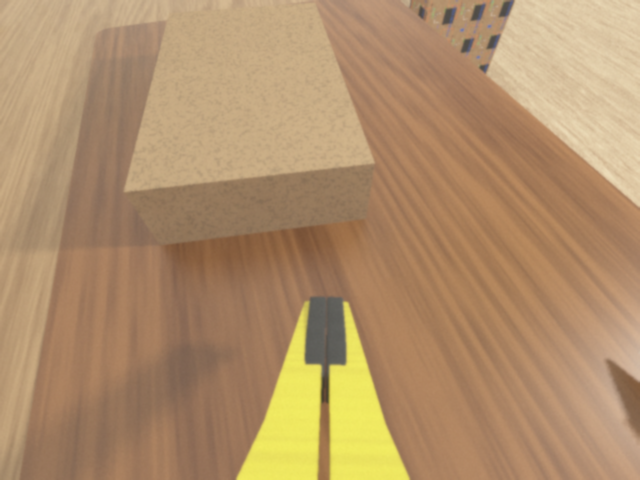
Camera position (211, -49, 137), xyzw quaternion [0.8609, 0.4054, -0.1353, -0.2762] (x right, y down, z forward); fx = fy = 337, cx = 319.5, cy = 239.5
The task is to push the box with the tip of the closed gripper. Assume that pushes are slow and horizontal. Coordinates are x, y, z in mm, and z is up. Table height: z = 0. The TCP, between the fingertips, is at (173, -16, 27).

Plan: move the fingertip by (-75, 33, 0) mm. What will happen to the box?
It slides along with almost no turn.

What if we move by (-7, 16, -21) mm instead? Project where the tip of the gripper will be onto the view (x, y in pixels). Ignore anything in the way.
(344, 293)

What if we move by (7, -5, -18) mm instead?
(328, 347)
